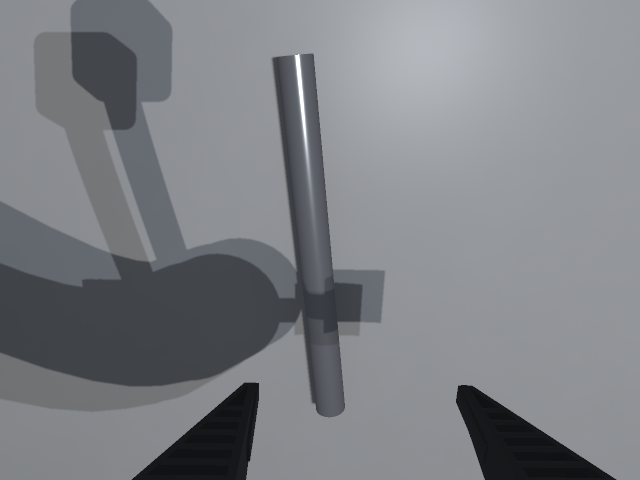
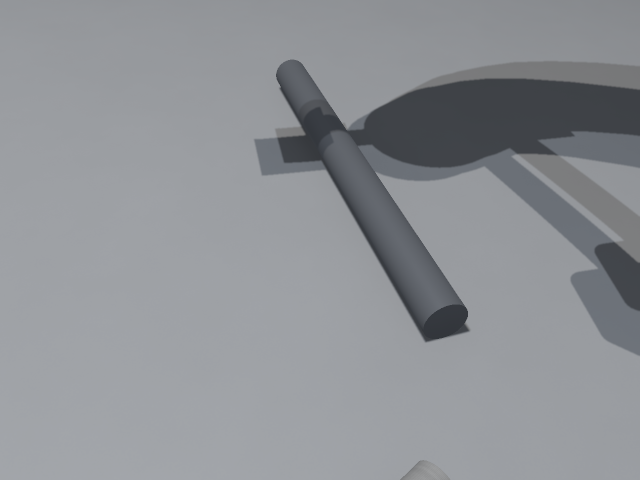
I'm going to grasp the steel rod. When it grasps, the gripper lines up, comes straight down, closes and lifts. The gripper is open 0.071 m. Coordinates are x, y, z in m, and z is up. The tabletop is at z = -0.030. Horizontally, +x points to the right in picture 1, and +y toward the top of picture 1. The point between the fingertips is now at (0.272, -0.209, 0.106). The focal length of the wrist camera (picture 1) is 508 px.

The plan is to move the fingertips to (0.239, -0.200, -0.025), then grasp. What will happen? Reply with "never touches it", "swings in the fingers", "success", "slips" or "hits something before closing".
success
